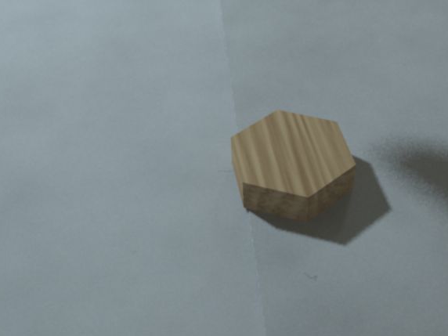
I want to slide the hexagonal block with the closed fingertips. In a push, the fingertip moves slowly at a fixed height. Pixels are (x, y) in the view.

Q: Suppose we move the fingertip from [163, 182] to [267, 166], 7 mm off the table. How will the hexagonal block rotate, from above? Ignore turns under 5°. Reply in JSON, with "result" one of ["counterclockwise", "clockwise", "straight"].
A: {"result": "straight"}
